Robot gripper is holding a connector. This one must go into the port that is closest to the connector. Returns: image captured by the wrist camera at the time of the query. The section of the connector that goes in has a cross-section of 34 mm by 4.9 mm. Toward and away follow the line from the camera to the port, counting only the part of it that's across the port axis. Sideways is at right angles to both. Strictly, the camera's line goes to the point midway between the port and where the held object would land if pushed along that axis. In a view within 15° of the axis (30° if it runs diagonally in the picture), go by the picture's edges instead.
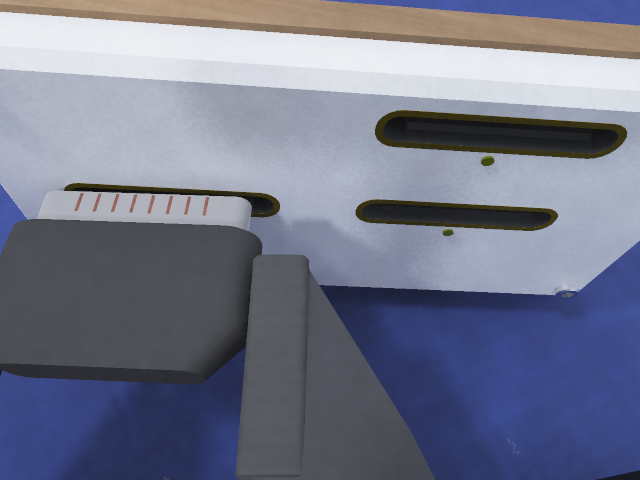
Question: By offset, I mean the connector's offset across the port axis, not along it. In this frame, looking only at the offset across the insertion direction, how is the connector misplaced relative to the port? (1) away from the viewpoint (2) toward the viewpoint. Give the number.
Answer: 2
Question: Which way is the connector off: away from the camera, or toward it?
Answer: toward
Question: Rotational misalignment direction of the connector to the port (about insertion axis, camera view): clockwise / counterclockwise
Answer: counterclockwise
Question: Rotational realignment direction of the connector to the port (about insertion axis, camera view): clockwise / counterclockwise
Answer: clockwise
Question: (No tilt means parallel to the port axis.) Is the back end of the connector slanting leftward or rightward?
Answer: It slants leftward.
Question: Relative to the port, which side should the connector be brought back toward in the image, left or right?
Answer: Right
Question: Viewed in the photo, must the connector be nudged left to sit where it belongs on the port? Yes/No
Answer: No
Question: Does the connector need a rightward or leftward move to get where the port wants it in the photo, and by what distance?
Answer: Rightward, 4 mm
